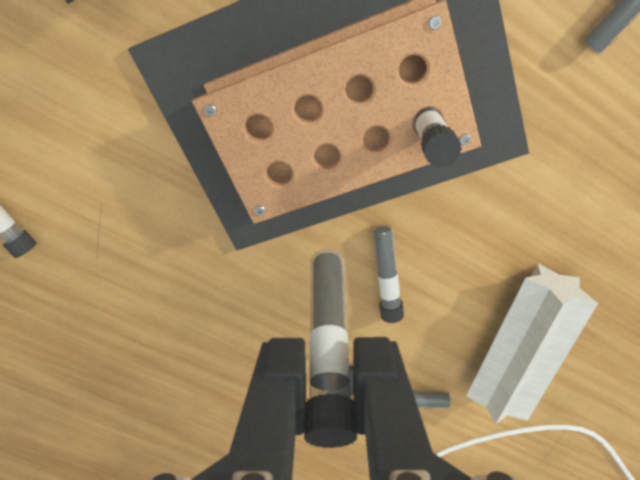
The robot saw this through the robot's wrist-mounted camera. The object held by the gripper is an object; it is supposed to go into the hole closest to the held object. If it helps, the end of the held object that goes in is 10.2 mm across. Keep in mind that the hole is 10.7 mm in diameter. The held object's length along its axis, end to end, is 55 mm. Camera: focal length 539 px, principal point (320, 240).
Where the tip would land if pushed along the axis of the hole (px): (326, 171)
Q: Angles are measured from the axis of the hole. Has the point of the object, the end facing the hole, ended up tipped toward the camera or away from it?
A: Toward the camera
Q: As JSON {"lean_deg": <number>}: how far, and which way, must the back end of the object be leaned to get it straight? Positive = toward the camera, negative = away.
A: {"lean_deg": 18}
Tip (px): (327, 258)
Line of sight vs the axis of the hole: 22°
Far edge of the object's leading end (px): (327, 268)
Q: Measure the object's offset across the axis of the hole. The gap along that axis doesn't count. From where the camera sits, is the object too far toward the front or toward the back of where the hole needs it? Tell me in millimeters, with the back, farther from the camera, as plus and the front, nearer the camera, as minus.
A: +6.2 mm
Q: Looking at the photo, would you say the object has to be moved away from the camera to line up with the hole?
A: No
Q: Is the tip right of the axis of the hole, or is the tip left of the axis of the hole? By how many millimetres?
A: Left, 0.2 mm
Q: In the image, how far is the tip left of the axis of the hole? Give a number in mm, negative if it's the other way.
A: 0.2
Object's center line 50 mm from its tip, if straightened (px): (328, 377)
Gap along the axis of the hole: 66.7 mm
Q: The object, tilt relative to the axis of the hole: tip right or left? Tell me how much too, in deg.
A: 0°
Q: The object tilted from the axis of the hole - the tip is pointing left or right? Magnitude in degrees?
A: 0°
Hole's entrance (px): (326, 157)
